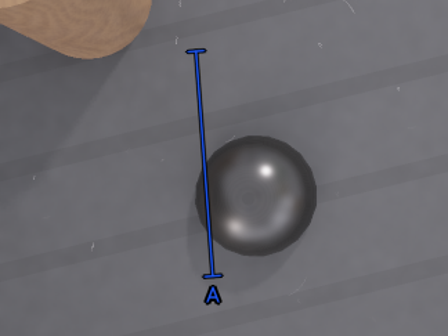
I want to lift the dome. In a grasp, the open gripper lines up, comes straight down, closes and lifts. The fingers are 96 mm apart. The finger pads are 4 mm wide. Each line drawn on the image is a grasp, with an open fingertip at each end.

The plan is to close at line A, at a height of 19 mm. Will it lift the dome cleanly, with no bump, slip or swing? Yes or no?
No
